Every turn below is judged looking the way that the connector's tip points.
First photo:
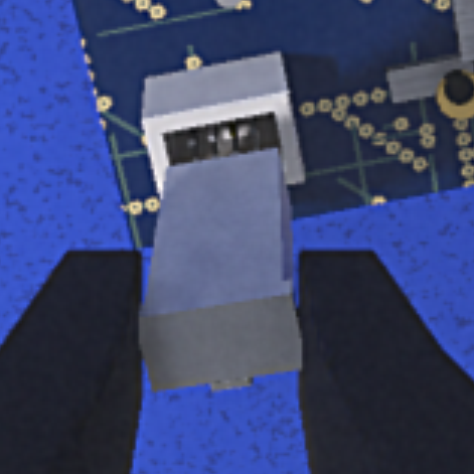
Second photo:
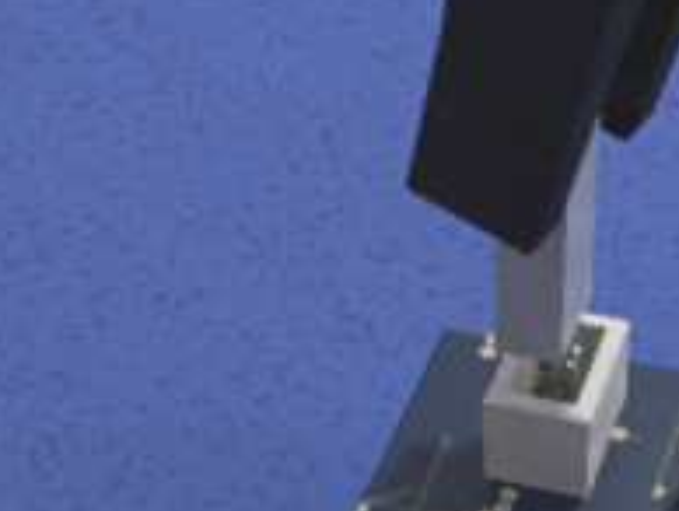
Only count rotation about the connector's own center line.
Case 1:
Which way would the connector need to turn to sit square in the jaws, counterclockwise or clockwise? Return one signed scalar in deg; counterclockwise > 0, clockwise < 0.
-12
